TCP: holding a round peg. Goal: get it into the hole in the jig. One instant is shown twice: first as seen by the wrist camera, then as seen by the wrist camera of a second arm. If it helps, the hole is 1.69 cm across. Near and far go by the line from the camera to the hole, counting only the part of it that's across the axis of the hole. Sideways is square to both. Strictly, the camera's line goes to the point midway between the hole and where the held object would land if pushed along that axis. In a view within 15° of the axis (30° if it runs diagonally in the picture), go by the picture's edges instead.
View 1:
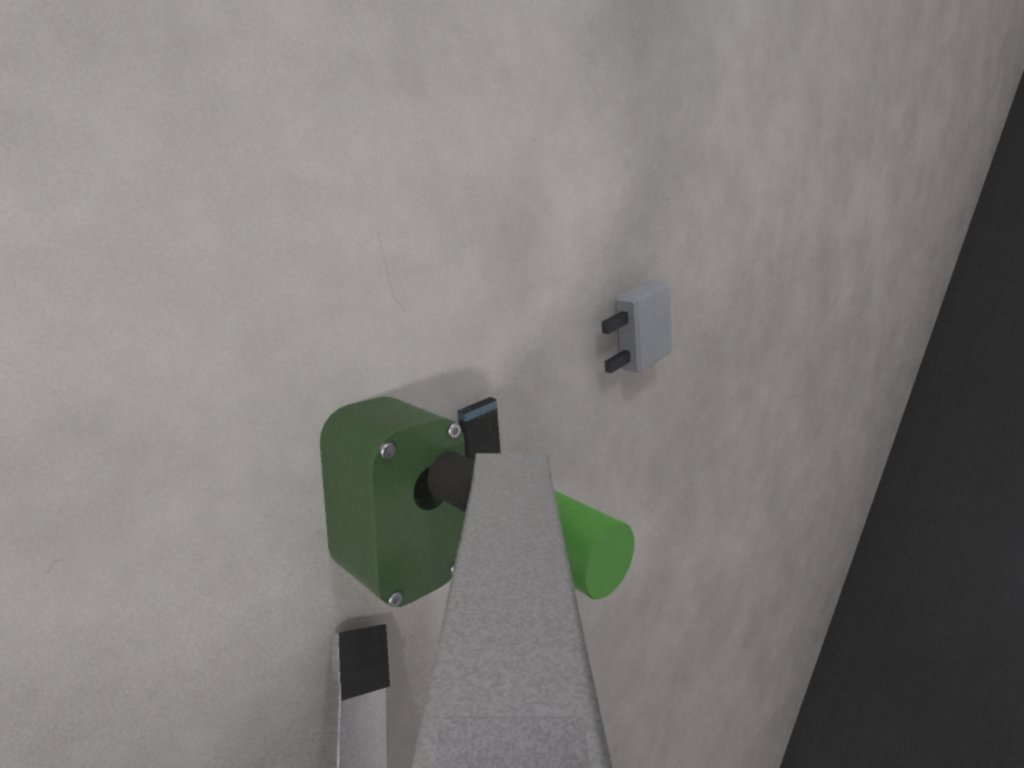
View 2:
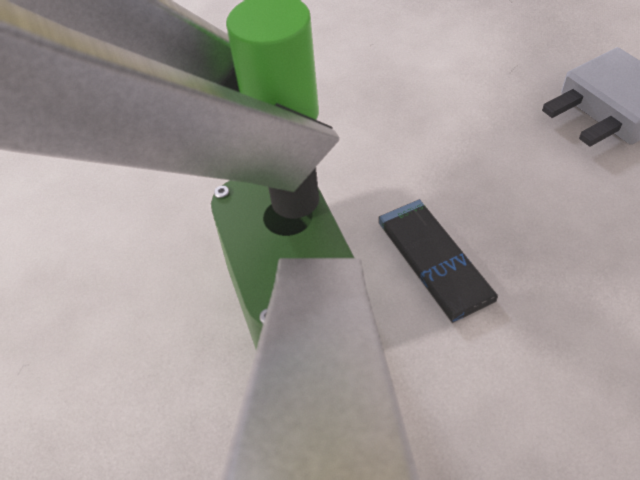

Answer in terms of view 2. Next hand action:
Move the round peg 3.3 mm left and 5.2 mm closer to the camera. Then slide it straight in.

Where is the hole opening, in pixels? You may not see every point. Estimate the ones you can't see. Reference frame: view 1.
(433, 487)

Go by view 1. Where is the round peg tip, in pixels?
(443, 472)

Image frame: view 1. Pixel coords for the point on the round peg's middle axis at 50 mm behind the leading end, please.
(547, 527)

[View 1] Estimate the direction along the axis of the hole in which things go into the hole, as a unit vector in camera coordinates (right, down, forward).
[-0.70, -0.21, 0.68]

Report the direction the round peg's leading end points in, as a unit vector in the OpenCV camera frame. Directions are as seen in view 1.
[-0.68, -0.22, 0.69]

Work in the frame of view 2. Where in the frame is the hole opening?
(287, 216)

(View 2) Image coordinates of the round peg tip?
(295, 203)

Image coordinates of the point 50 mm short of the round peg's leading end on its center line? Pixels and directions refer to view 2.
(278, 89)

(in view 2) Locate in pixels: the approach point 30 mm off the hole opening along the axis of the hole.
(279, 152)

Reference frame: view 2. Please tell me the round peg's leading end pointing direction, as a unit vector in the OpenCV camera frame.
[0.07, 0.60, 0.80]

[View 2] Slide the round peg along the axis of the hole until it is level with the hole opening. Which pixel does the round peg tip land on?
(295, 203)

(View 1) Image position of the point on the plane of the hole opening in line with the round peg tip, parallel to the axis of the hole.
(443, 472)
